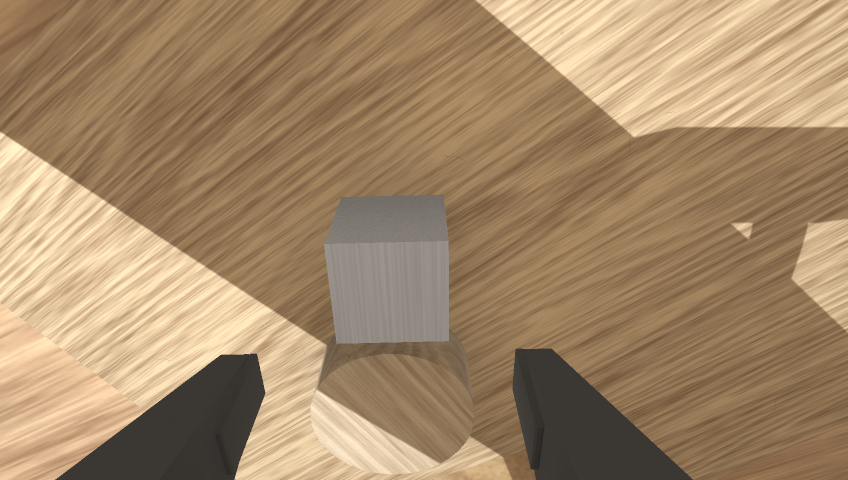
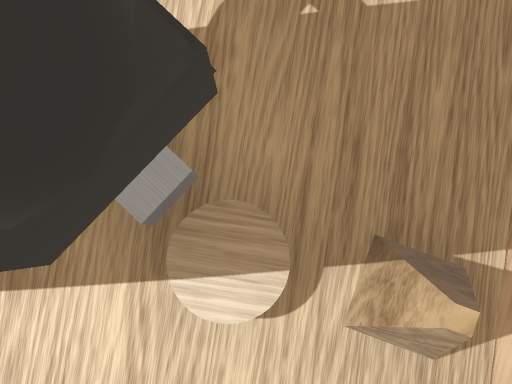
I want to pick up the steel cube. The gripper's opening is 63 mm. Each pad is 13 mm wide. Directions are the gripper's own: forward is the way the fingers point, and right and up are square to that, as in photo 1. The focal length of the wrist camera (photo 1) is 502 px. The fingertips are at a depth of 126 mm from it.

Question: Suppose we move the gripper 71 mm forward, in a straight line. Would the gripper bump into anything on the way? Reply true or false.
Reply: false
